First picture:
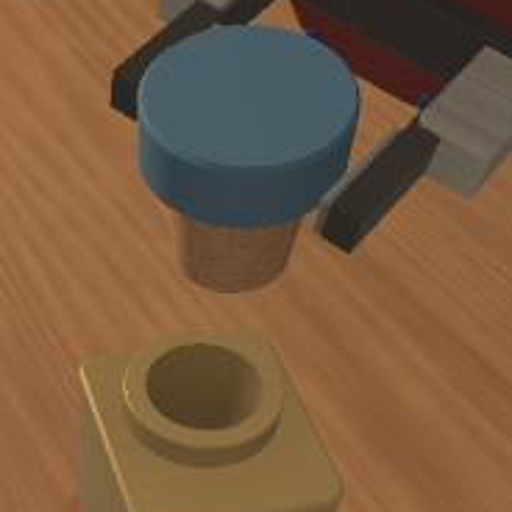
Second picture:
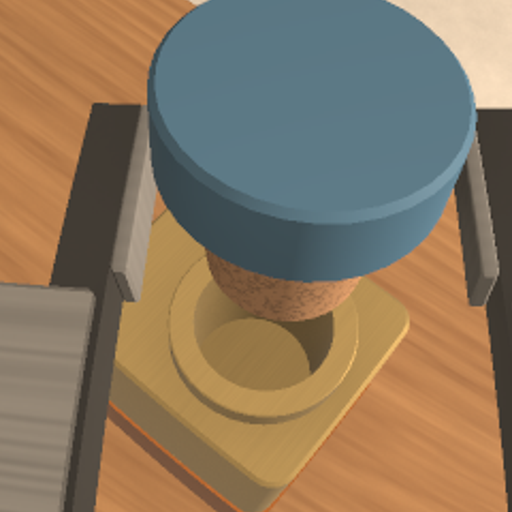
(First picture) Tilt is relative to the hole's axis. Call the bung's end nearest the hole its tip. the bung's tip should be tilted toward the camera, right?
yes
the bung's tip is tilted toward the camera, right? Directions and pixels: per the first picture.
no
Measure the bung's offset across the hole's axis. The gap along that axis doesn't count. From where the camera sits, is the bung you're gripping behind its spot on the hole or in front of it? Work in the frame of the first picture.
Behind
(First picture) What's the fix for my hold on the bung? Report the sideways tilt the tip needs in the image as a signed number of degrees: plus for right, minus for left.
-2°
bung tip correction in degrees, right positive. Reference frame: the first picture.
-2
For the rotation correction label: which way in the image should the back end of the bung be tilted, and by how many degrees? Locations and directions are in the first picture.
Right, 2°
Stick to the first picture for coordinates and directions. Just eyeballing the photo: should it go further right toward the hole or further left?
It should go further left.
